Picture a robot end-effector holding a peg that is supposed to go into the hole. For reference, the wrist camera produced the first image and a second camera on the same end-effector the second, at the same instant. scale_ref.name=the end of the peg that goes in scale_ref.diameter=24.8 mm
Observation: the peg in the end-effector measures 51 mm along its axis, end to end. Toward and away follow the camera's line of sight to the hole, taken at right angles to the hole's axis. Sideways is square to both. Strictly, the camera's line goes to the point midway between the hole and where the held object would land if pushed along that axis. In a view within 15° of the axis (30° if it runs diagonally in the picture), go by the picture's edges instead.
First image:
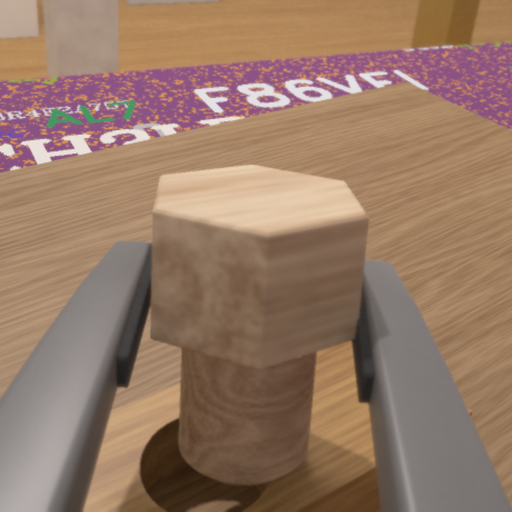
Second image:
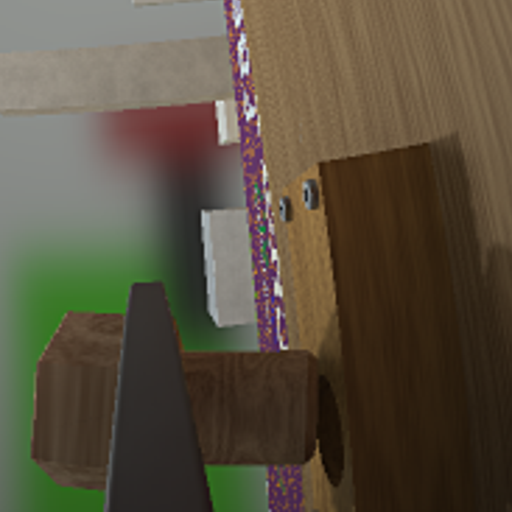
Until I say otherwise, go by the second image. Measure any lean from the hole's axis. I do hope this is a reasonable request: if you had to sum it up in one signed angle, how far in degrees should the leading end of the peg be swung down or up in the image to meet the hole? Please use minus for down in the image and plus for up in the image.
+8°
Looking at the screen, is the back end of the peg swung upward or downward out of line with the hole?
upward
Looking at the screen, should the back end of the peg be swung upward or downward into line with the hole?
downward
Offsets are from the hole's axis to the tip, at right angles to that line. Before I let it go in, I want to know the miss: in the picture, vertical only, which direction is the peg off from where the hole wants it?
Up
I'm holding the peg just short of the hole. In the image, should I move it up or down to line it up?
down
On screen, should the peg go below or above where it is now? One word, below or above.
below
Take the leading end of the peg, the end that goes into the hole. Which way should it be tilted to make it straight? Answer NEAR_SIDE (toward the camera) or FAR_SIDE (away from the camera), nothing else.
FAR_SIDE
